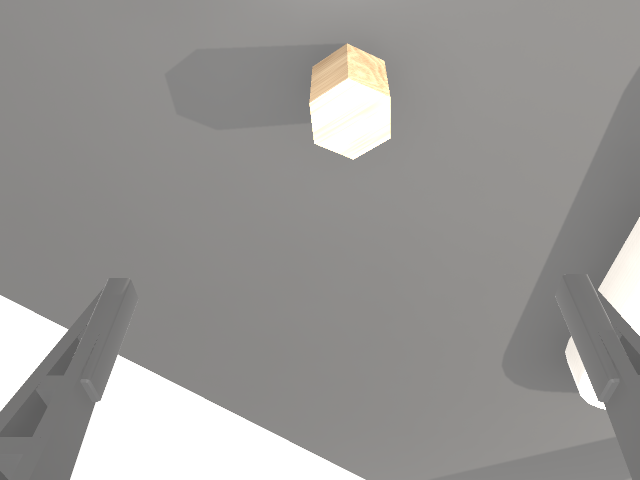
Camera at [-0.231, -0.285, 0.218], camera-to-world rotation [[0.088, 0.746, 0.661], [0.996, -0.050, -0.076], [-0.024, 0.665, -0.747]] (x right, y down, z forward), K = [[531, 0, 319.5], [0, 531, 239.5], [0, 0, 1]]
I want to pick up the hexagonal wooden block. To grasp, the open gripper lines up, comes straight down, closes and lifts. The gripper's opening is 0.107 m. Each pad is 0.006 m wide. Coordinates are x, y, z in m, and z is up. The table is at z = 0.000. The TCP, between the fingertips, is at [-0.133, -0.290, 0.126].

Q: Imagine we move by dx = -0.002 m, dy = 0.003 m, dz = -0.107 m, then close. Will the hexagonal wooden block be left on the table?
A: No.

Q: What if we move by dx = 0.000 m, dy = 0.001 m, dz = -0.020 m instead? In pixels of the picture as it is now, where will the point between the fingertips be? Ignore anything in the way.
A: [346, 235]

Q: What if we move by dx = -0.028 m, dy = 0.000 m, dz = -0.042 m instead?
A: [335, 106]

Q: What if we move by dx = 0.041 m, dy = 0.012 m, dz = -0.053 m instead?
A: [379, 257]
